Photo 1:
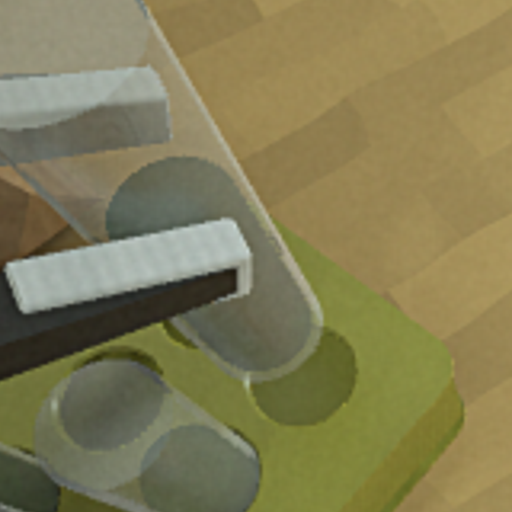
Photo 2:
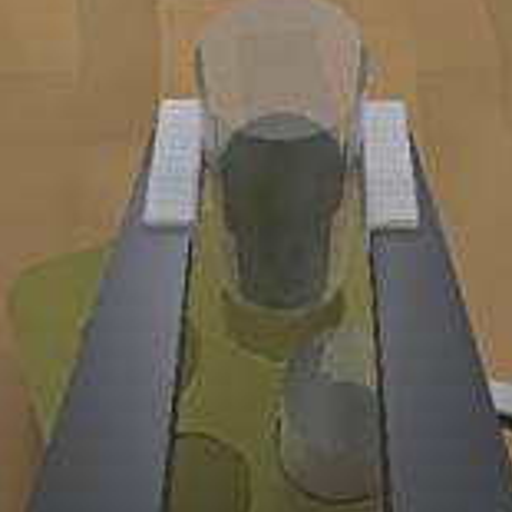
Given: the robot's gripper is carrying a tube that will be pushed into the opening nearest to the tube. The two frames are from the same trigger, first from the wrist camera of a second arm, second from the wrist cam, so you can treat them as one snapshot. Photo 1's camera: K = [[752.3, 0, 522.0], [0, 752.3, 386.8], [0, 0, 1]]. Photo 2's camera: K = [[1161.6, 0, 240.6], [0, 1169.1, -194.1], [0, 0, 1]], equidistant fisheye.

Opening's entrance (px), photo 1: [301, 374]
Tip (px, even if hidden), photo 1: [265, 329]
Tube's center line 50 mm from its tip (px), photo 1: [118, 141]
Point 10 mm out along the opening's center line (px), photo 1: [286, 355]
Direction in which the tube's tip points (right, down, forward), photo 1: [0.02, 0.36, 0.93]
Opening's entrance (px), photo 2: [283, 305]
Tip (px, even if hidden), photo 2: [282, 263]
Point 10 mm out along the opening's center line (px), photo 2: [283, 286]
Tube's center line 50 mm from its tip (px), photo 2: [281, 120]
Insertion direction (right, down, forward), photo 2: [0.03, 0.69, 0.72]
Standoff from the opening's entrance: 21.1 mm
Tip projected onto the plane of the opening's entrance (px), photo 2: [281, 305]
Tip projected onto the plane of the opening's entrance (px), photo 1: [301, 373]

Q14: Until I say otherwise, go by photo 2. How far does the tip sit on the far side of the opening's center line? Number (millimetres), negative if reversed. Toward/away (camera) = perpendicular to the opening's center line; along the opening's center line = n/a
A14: 0.0

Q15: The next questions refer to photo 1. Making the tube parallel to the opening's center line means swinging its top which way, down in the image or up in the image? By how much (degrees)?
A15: 0 degrees
